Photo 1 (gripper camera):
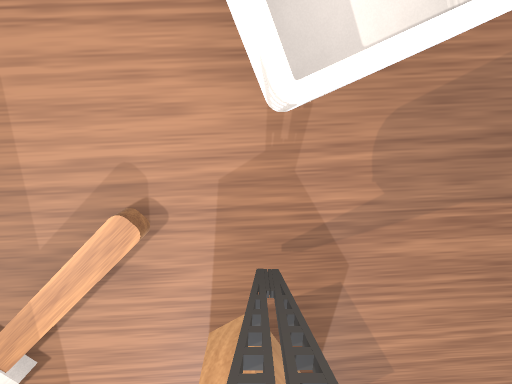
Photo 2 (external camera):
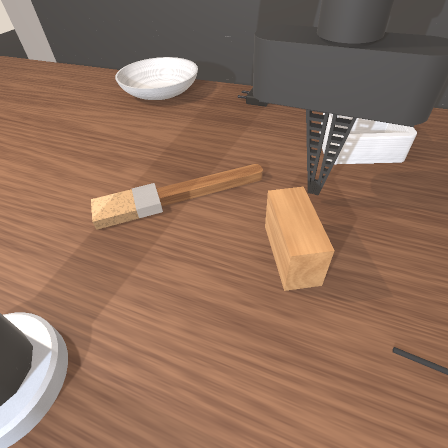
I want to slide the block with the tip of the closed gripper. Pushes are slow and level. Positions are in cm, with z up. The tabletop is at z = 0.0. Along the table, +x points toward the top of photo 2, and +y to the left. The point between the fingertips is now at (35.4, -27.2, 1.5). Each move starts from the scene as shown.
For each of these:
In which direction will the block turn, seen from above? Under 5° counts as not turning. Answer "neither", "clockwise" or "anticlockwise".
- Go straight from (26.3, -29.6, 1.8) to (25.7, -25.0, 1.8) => clockwise
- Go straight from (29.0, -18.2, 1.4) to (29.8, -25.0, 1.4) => clockwise
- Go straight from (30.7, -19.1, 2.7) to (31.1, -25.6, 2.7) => clockwise
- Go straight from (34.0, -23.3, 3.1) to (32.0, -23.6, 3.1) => neither
